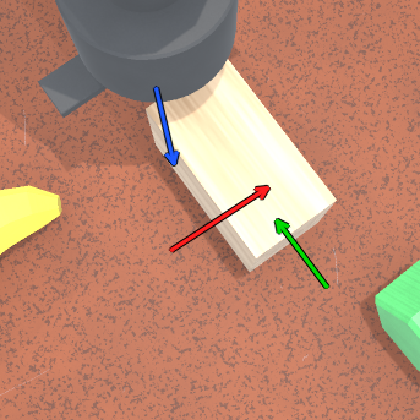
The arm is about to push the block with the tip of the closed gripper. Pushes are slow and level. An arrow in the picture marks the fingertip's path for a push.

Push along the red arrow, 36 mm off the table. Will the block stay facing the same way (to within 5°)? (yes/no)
no
